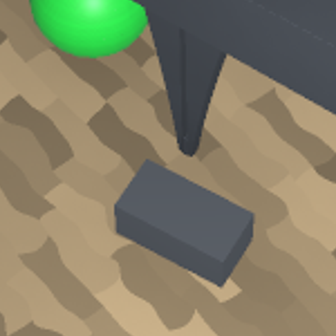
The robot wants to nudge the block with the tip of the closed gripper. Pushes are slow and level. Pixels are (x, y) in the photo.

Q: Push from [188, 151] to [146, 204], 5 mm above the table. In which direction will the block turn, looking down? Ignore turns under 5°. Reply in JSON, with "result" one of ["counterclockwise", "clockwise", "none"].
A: {"result": "counterclockwise"}
